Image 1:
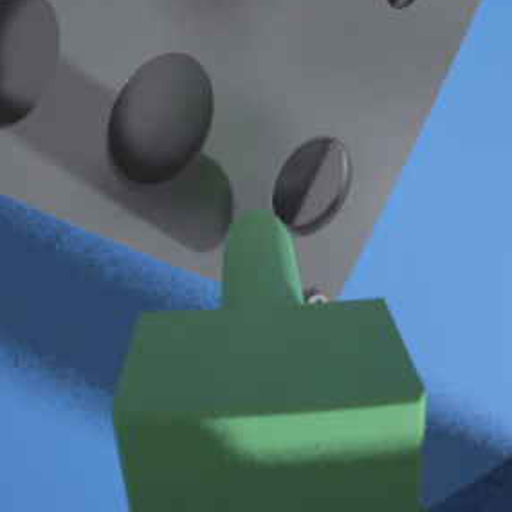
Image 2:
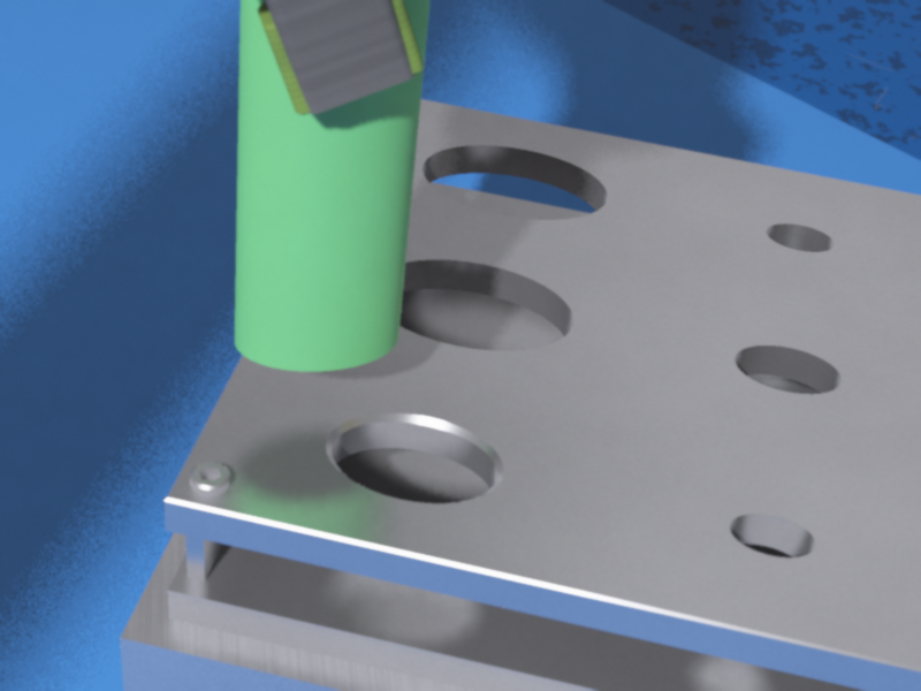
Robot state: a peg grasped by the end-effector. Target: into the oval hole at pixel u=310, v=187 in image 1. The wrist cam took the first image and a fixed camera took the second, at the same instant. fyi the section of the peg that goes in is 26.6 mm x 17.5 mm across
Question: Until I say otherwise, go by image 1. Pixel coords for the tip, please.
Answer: (258, 259)
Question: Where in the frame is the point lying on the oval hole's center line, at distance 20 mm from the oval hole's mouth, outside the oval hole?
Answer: (321, 210)
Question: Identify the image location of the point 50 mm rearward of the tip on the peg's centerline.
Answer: (264, 355)
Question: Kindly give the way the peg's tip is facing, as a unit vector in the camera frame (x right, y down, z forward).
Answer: [-0.05, -0.19, 0.98]
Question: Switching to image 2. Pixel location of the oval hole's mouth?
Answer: (414, 457)
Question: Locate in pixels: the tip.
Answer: (317, 337)
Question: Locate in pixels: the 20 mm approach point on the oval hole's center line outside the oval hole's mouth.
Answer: (424, 362)
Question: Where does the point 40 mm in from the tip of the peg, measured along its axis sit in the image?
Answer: (329, 117)
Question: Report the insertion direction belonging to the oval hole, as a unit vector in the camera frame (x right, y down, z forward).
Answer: [-0.09, 0.77, 0.63]
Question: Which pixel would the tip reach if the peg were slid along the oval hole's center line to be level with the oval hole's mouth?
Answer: (314, 403)
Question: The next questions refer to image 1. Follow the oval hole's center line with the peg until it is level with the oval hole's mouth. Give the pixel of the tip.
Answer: (255, 239)
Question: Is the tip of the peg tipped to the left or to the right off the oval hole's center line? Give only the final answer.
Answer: Right
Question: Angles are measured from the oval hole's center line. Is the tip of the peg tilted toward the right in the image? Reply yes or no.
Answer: yes
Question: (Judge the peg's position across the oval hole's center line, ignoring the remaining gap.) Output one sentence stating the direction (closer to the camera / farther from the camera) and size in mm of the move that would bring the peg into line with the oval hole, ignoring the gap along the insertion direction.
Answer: Move it 9.7 mm closer to the camera.
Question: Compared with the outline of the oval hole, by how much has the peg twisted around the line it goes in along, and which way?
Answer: Anticlockwise, 27°.
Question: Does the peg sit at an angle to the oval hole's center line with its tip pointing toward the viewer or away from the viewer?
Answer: Away
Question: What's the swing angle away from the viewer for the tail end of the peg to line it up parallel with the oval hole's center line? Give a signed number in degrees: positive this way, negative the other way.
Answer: 2
